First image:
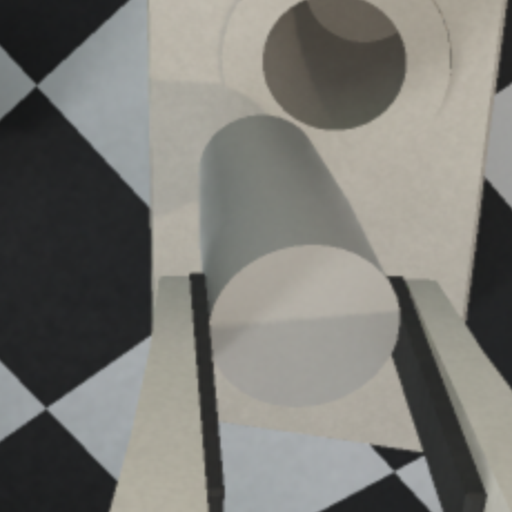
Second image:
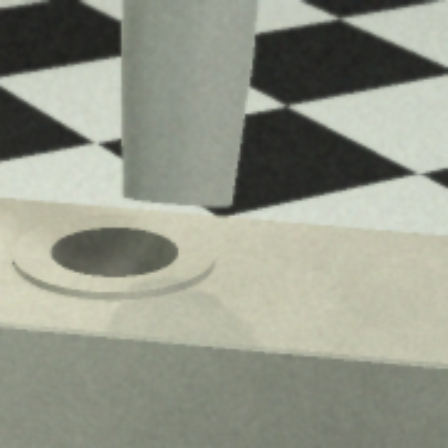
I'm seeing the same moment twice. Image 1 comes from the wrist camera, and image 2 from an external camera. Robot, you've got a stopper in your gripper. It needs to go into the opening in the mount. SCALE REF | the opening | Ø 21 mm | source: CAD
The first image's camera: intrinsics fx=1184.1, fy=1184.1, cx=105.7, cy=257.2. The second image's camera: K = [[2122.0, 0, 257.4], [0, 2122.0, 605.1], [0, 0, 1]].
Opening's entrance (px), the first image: (333, 64)
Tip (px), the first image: (257, 170)
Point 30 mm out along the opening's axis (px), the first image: (302, 141)
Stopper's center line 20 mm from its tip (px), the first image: (276, 234)
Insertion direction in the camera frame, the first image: [0.29, -0.46, 0.84]
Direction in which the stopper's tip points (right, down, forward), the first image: [-0.01, -0.48, 0.88]
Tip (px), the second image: (177, 200)
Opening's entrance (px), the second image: (114, 251)
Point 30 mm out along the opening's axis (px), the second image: (112, 71)
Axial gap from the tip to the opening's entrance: 13.0 mm
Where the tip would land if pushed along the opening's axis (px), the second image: (176, 278)
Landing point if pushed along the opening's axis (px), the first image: (273, 136)
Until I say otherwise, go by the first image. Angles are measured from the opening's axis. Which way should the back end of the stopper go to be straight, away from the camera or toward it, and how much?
Away from the camera, 5.4 degrees.
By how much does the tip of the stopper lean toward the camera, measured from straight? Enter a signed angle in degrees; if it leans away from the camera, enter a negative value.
-5.4°
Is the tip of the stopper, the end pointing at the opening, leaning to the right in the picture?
No
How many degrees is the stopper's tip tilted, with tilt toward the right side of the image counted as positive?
-16.4°
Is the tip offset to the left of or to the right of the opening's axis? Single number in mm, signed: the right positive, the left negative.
-4.1
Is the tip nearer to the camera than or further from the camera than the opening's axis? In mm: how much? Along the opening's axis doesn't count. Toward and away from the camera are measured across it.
14.2 mm further
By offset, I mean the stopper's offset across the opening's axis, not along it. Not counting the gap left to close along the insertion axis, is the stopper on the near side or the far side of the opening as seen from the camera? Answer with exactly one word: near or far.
far
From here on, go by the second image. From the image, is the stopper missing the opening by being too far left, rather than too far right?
No
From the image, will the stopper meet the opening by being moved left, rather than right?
Yes
